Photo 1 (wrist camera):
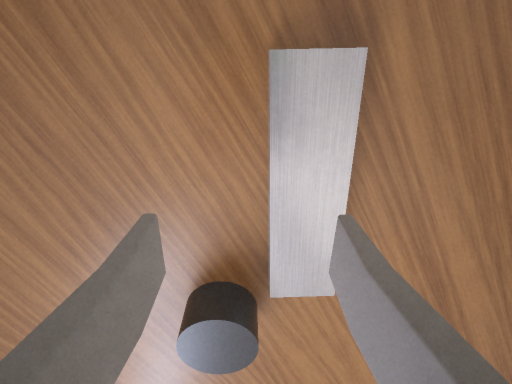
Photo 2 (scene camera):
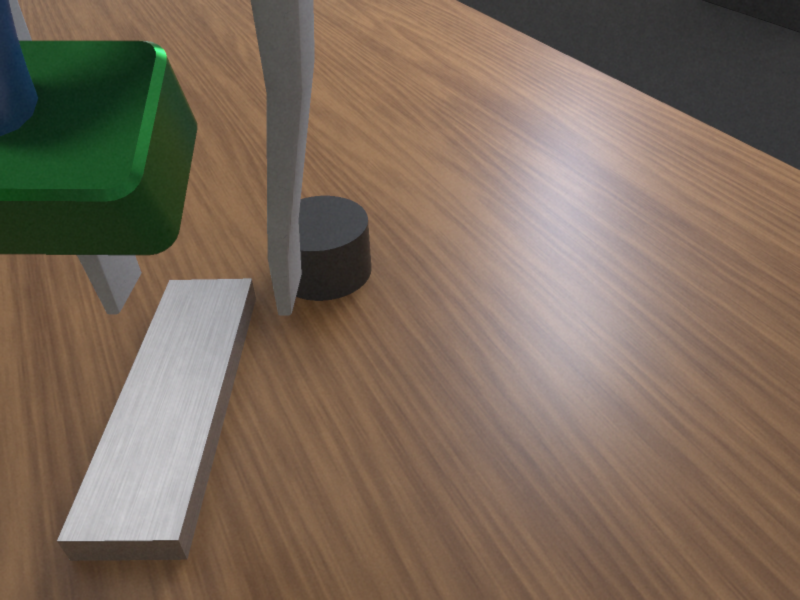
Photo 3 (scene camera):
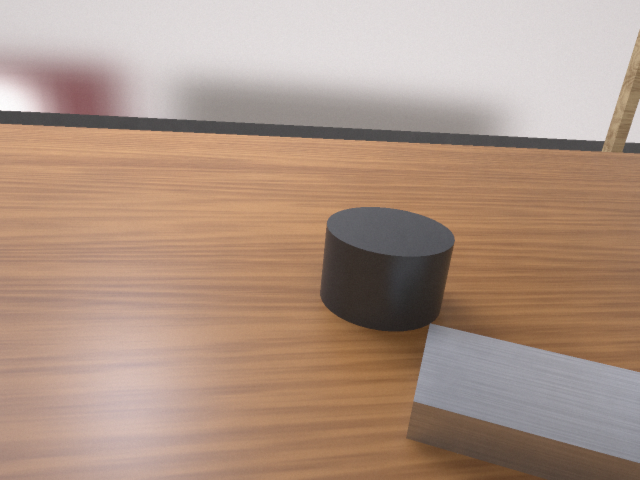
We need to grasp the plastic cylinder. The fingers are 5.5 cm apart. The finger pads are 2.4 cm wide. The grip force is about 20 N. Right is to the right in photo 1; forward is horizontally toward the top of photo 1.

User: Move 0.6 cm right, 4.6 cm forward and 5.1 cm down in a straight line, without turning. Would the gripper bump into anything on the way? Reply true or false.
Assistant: false
